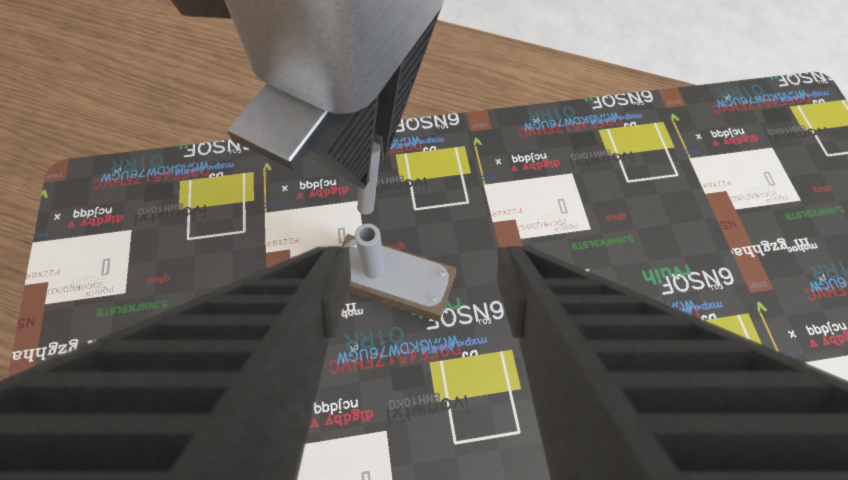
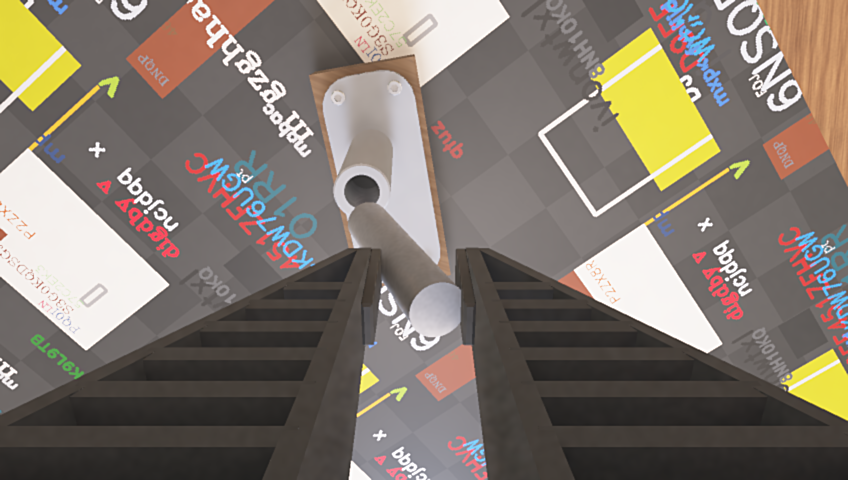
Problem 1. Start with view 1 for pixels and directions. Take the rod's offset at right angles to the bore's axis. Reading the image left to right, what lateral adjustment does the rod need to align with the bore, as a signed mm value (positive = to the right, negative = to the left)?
-1.4 mm

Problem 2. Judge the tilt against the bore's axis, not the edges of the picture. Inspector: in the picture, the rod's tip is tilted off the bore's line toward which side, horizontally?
Left

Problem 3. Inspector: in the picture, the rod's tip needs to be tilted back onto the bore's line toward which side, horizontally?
Right

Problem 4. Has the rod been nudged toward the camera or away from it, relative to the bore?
Away from it

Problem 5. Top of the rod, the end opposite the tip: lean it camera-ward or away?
Camera-ward
